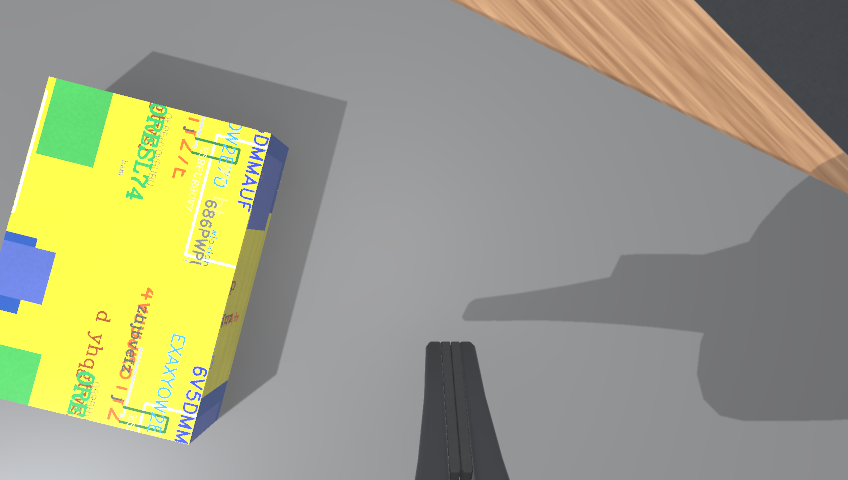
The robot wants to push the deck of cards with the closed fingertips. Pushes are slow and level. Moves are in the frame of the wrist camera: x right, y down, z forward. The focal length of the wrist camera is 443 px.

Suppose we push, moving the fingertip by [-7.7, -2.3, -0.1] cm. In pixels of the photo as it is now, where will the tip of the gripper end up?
[162, 263]

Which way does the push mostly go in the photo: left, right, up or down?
left

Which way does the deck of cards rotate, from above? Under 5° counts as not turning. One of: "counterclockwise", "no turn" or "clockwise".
no turn

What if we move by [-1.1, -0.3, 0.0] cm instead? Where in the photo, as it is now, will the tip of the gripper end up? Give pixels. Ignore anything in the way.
[409, 336]

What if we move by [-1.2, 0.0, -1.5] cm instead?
[405, 361]

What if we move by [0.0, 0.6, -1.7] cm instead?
[454, 391]
